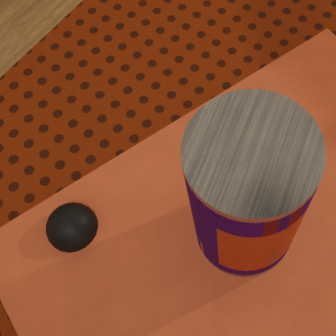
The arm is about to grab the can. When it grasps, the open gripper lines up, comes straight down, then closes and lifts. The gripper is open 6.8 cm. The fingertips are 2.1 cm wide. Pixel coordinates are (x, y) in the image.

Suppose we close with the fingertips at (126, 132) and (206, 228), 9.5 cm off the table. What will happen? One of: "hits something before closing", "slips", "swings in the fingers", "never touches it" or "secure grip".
hits something before closing
